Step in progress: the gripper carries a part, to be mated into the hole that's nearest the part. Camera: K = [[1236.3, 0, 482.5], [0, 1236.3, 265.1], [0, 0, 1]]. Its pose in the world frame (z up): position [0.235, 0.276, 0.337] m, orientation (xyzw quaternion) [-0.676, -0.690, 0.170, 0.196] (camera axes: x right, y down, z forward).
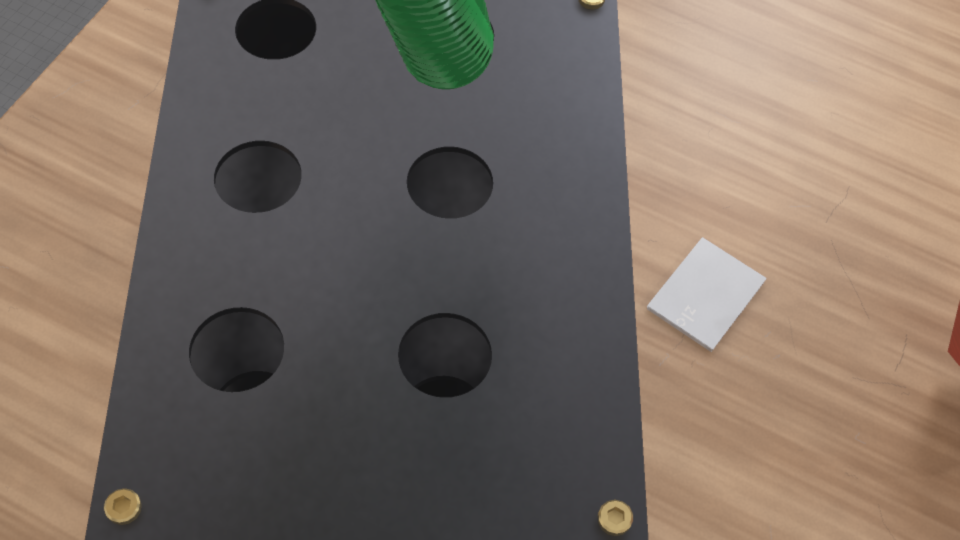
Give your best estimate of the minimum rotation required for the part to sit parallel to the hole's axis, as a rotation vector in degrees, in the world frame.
[-9, -18, 0]
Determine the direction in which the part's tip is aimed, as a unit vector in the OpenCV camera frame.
[0.12, 0.21, 0.97]
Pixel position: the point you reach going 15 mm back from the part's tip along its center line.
(435, 10)
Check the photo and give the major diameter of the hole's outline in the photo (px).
86 px
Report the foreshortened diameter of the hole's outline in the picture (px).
72 px
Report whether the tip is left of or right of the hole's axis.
left
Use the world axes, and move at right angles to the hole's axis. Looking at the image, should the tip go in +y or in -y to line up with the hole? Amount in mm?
+y, 0.9 mm
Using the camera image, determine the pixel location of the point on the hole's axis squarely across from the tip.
(453, 62)
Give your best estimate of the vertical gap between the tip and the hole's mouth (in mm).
36.0 mm
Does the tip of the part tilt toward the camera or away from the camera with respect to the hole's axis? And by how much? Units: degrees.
away, 18°
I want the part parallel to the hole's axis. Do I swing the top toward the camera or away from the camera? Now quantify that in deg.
away, 18°
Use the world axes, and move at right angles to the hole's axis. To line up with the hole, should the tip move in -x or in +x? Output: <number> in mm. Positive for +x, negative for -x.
3.1
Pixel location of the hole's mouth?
(450, 181)
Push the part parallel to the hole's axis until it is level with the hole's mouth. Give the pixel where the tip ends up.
(445, 168)
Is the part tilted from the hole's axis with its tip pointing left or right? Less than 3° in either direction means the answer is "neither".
right
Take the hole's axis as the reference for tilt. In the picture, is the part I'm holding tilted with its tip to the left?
No
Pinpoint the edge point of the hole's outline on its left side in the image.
(406, 180)
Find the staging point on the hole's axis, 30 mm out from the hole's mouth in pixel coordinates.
(452, 84)
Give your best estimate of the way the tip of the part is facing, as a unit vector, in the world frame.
[-0.30, 0.15, -0.94]
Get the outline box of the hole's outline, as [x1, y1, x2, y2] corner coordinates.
[406, 146, 492, 218]
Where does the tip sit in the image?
(448, 47)
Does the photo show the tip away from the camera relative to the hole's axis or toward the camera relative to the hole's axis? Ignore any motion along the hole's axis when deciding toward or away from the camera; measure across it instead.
away
